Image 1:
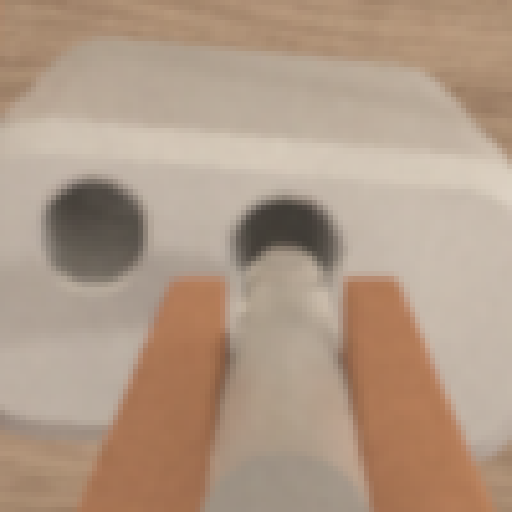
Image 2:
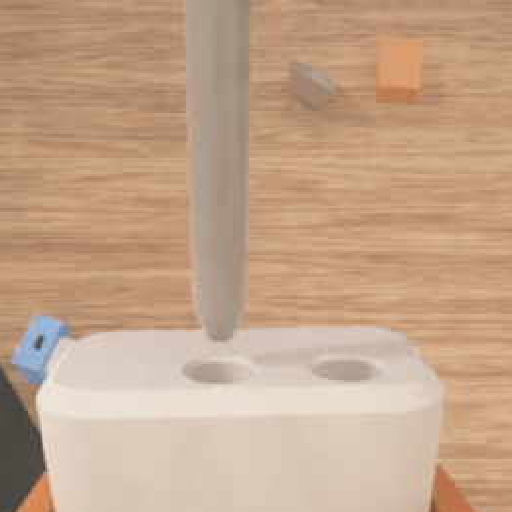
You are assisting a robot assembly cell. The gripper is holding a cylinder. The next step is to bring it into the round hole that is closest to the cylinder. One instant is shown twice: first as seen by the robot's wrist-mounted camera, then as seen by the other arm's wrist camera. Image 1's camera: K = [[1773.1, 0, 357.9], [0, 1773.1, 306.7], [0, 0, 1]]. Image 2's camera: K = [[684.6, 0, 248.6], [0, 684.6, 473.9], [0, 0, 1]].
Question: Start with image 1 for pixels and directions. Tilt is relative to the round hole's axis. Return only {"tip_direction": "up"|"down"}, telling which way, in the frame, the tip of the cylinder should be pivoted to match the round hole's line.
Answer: {"tip_direction": "up"}
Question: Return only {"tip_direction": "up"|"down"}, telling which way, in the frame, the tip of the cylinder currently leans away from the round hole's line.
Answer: {"tip_direction": "down"}
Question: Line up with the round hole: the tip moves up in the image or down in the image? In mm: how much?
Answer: Up, 1.6 mm
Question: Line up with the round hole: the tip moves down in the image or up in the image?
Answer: Up
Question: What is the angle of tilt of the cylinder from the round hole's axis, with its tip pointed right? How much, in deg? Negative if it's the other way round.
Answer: 1
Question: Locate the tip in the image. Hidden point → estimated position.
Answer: [285, 282]
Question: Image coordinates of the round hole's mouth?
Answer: [284, 251]
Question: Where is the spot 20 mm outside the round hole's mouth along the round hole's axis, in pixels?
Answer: [291, 318]
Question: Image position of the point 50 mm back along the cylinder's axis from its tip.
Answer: [285, 415]
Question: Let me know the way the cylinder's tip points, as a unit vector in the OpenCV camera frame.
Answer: [-0.04, -0.13, 0.99]
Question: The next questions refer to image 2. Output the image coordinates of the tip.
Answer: [219, 336]
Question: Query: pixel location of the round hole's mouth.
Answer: [221, 368]
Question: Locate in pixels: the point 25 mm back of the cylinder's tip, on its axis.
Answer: [218, 80]
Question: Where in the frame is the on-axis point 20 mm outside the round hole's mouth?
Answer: [214, 175]
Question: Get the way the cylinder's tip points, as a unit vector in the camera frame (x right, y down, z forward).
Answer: [-0.02, 0.81, 0.58]
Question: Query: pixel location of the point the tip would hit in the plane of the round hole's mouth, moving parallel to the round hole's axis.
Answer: [220, 363]
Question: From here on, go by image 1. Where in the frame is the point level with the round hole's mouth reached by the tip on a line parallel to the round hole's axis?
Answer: [283, 272]
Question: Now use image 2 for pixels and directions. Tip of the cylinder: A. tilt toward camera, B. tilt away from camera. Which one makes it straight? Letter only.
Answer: A
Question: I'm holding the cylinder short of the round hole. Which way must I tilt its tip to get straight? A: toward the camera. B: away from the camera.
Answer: A
